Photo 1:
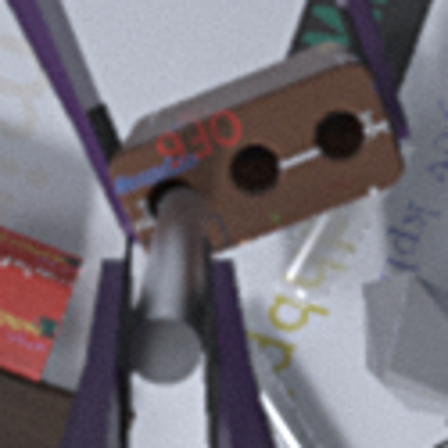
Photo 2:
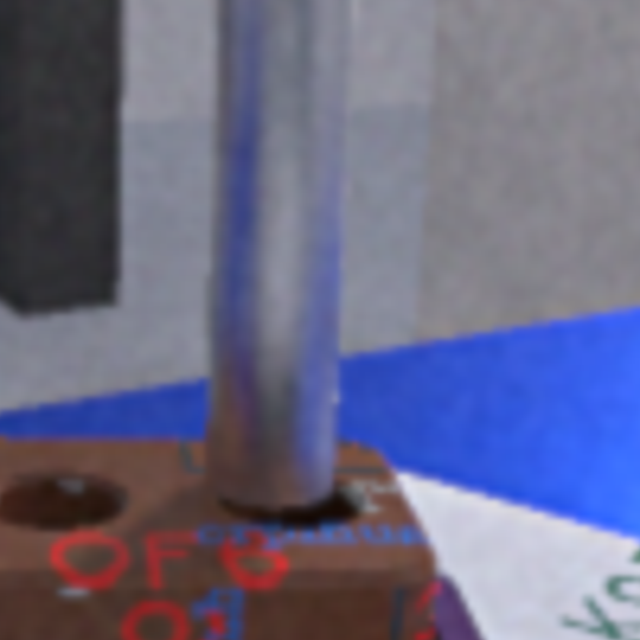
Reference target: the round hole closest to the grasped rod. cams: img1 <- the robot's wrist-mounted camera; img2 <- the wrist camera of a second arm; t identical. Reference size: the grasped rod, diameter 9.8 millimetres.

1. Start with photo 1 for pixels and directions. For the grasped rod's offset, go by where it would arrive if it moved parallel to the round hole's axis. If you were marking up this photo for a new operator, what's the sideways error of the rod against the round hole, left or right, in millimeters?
Right, 2.8 mm
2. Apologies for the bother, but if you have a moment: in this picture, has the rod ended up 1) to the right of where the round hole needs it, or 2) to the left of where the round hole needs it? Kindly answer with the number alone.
1
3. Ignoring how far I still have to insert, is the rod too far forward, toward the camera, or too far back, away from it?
It's too far back.
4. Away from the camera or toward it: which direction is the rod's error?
Away from the camera.
